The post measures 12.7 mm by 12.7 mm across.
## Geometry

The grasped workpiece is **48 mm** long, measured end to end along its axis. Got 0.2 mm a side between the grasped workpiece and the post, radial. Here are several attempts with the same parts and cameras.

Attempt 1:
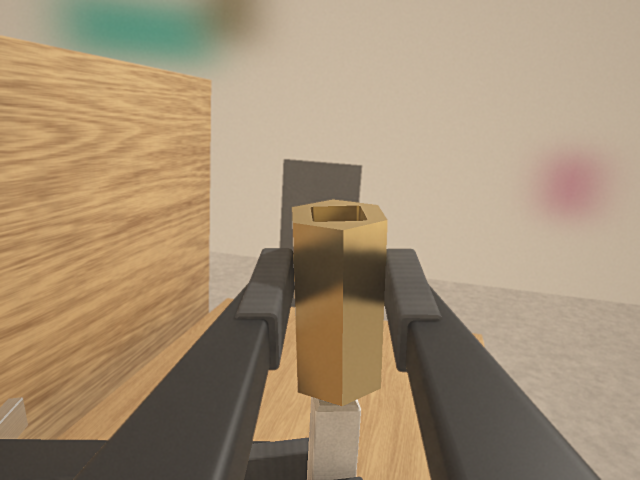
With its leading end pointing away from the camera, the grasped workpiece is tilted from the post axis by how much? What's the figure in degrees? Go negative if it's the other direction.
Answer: 9
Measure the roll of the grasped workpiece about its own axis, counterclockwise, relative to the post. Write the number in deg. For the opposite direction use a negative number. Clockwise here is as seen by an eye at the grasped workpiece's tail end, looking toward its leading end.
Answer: -3
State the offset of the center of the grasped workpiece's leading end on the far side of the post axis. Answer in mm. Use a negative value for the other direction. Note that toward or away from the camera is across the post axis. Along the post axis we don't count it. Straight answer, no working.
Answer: 0.1
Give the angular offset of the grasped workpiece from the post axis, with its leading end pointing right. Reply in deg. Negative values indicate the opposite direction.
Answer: 3
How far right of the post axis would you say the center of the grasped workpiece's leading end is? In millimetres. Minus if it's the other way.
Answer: 0.1
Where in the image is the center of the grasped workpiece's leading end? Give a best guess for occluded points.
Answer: (337,376)
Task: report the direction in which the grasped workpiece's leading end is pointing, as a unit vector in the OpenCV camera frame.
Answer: [0.01, 0.94, 0.34]

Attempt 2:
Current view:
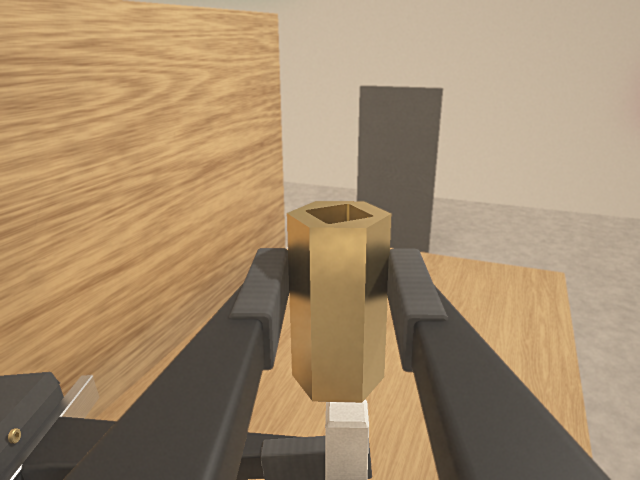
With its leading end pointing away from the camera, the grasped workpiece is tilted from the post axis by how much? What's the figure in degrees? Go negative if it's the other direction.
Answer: 0
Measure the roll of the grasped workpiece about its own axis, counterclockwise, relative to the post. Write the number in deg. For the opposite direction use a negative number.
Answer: 29
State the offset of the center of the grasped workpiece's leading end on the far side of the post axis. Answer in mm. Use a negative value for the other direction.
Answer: -4.1
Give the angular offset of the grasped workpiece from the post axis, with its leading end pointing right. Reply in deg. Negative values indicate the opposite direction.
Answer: 0
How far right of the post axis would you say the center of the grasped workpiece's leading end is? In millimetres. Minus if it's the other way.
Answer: -2.7
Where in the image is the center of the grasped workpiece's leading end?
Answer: (337,377)
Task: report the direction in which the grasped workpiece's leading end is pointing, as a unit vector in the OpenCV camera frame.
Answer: [0.01, 0.94, 0.34]

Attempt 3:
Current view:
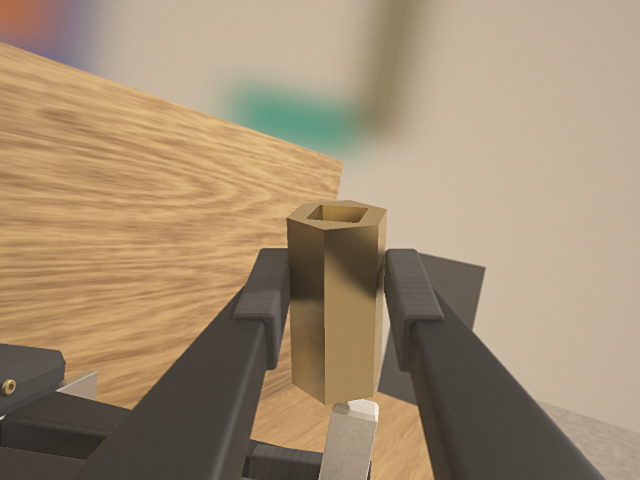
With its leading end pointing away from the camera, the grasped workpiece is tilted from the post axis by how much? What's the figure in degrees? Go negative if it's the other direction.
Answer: 19
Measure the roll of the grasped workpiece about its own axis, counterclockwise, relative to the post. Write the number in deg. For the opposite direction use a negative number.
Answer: -6
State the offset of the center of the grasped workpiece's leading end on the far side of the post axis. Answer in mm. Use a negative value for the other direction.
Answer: 0.9
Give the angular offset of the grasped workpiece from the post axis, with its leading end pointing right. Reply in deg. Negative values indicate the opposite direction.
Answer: 8
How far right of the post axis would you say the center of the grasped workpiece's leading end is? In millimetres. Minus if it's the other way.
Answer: -6.7
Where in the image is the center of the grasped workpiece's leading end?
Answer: (337,376)
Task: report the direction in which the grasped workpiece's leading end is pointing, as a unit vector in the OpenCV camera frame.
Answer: [0.01, 0.94, 0.34]

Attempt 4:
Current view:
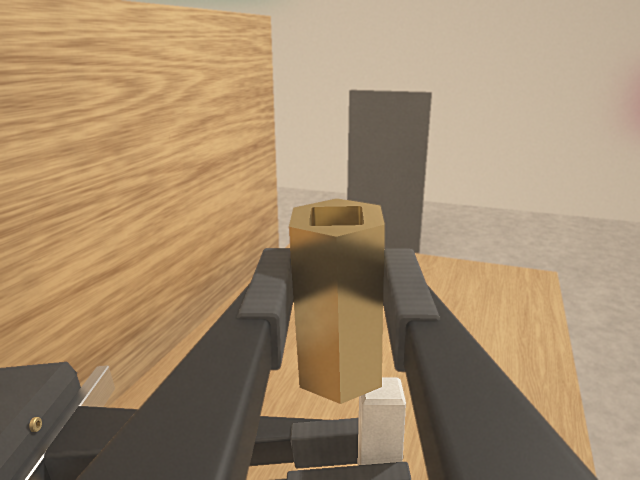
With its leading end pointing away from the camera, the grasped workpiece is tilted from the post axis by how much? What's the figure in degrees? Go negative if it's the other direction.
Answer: 5
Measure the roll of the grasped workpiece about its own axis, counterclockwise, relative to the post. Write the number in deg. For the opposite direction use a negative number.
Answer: -1
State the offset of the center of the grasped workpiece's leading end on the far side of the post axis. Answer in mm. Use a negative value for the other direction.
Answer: -4.3
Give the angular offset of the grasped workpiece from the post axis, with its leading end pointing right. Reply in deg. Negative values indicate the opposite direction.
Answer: 1
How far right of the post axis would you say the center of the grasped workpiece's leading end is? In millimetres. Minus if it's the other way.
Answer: -12.2
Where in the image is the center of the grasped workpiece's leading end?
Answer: (340,372)
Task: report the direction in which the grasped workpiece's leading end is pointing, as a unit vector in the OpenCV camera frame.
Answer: [0.04, 0.91, 0.40]

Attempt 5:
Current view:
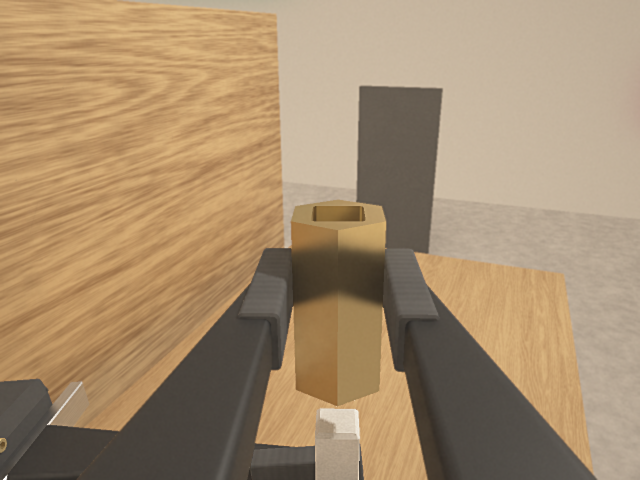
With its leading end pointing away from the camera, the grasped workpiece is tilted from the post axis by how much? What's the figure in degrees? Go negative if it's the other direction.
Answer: 0
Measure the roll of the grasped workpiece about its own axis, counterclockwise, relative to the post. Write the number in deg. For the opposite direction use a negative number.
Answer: 0
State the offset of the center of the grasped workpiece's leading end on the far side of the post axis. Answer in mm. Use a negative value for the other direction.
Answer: 0.0
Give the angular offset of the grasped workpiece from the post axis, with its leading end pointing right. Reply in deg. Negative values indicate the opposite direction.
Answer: 0
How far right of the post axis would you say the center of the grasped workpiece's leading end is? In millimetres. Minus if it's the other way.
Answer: 0.0
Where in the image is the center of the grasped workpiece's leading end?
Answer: (337,376)
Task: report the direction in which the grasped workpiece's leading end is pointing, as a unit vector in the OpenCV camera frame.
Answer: [0.01, 0.94, 0.34]

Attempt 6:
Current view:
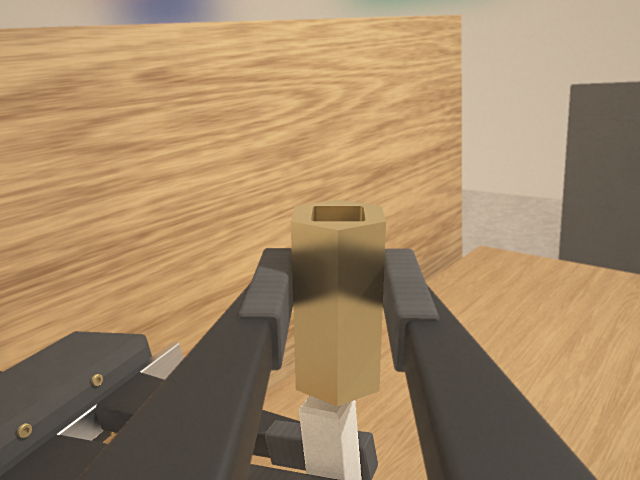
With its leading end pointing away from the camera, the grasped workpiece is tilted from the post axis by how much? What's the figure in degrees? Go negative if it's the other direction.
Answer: 2
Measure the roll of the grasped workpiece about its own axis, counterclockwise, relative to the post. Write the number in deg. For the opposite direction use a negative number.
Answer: 22
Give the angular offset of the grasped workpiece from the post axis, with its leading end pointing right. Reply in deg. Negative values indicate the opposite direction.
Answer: -5
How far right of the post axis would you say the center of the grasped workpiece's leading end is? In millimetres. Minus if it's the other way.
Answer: 3.6
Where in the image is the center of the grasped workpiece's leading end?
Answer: (337,376)
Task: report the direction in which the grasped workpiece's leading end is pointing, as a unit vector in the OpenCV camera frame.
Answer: [0.01, 0.94, 0.34]

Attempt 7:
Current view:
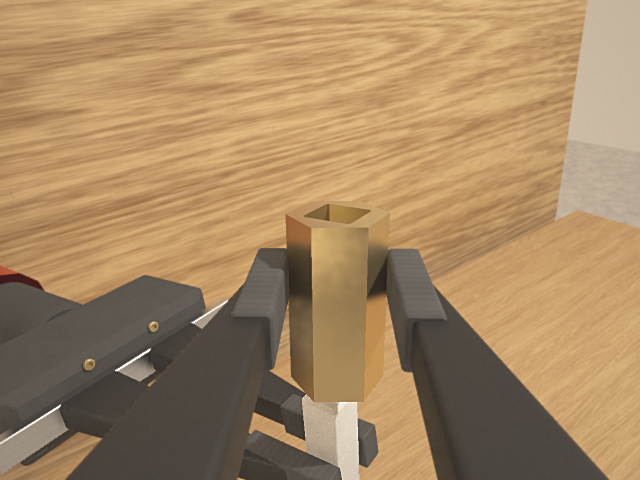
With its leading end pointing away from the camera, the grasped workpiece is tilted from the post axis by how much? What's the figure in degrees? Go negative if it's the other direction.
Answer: -4
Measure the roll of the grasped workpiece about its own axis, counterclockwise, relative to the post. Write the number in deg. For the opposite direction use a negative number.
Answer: 7
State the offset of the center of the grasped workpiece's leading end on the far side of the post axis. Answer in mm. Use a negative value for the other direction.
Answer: -8.5
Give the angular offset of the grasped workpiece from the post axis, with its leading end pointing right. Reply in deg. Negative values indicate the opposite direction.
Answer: -3
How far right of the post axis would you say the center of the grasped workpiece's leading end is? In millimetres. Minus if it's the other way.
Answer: 2.6
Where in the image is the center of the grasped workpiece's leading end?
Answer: (337,376)
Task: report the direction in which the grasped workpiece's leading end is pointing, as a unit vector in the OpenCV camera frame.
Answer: [0.01, 0.94, 0.34]

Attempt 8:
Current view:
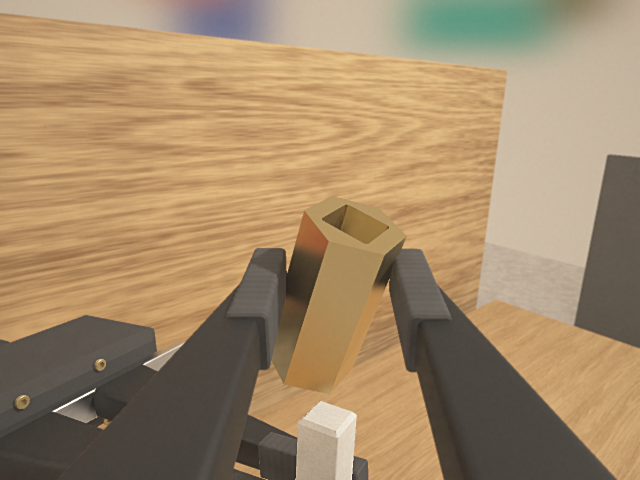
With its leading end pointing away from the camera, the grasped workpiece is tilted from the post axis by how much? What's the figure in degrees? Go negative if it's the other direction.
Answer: 18
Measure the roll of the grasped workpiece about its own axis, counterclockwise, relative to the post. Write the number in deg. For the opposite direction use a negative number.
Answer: -2
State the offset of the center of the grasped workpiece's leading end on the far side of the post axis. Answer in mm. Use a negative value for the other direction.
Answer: 9.4
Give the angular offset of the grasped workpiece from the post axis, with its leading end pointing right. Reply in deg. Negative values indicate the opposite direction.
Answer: -12
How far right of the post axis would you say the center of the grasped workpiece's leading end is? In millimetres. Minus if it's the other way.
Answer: -6.2
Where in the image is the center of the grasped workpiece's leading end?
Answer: (309,360)
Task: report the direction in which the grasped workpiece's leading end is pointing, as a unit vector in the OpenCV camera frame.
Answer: [-0.25, 0.82, 0.52]
